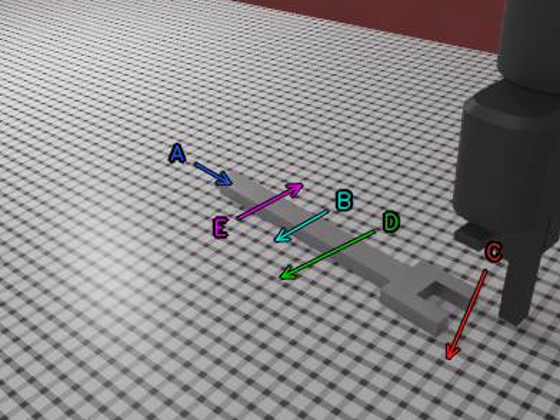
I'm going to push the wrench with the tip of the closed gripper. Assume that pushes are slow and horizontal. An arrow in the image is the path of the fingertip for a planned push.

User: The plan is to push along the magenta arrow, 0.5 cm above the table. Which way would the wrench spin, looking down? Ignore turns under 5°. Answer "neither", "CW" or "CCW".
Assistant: CW
